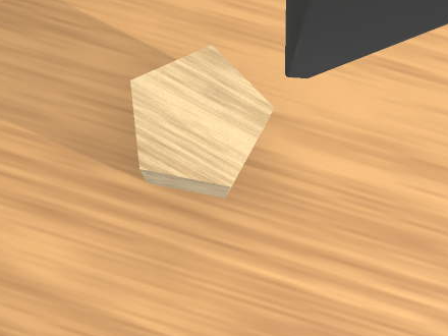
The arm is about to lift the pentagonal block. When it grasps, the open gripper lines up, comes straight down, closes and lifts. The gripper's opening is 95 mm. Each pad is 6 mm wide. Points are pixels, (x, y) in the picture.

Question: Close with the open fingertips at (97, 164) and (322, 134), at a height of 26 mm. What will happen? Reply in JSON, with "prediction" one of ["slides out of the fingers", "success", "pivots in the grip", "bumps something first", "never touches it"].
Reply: {"prediction": "success"}
